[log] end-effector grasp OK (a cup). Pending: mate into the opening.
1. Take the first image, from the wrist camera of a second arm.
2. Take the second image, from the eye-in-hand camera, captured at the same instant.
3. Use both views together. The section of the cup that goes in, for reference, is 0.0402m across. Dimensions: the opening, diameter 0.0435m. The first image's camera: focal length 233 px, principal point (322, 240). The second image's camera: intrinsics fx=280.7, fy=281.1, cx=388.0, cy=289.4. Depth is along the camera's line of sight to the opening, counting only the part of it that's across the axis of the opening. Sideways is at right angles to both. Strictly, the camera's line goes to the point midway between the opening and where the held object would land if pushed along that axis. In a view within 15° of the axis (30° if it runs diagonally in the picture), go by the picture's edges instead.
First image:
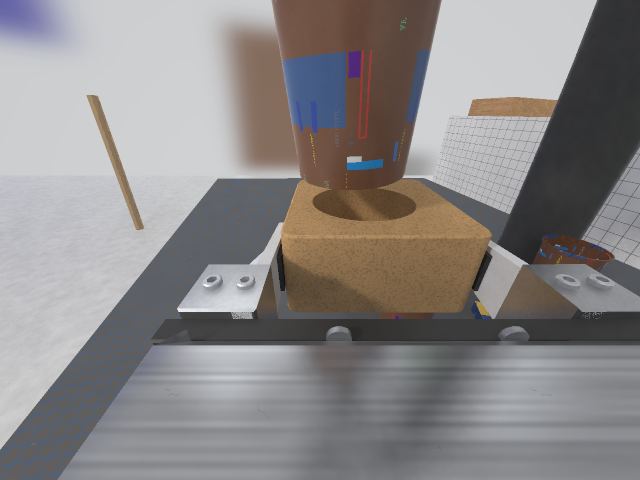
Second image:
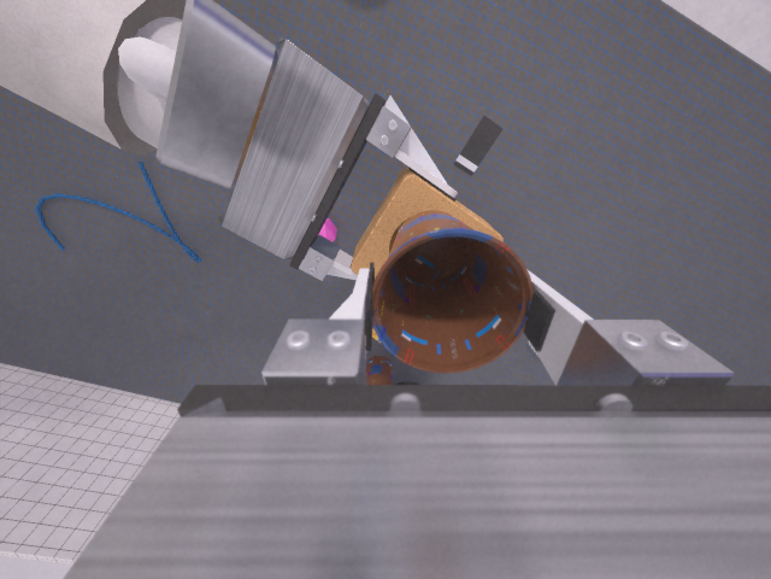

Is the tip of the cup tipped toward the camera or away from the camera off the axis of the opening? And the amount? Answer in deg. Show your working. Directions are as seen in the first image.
If it were straight, the cup would be seen about 78° from end-on
It's seen about 72° from end-on
Its tail end leans 78 - 72 = 6° toward the camera, so its tip points away from the camera
Final answer: away, 6°

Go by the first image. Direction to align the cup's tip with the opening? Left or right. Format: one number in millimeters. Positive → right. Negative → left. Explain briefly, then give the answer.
Tip at (351, 170), opening at (362, 200)
Gap along the axis ≈ 13.2 mm
Pushed straight in, it lands at (349, 202)
Its miss has a component of 13.3 px left
Scale that way ≈ 2.37 px/mm
Offset = 13.3 / 2.37 = 5.6 mm
Final answer: +5.6
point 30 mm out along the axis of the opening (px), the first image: (369, 122)
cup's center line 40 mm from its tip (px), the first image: (353, 36)
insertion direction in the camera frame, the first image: [0.00, 0.88, 0.48]
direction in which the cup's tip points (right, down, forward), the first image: [0.05, 0.83, 0.56]
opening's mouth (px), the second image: (425, 249)
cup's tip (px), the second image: (430, 247)
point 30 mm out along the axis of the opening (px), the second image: (432, 271)
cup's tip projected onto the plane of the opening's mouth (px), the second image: (427, 239)
